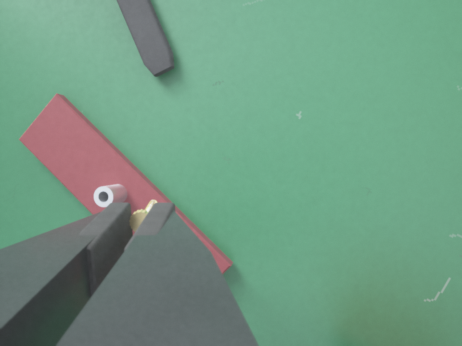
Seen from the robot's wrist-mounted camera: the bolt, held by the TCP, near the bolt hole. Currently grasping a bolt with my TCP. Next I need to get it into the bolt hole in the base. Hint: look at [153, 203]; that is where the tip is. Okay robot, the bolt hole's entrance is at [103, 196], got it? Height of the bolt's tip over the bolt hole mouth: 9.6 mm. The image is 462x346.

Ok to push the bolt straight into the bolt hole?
Not yet. Tilt the bolt's rear end 13.0° toward the top of the picture and 5.8° to the far side, pivoting on its tip. Shift the bolt 7.0 mm toward the top of the picture and 23.2 mm to the far side. Then push it straight in.
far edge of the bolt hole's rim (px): [98, 198]
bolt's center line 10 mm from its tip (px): [147, 212]
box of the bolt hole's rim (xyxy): [98, 191, 108, 202]
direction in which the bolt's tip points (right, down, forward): [0.00, -0.23, 0.97]
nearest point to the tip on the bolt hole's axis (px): [90, 199]
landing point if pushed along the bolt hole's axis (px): [162, 200]
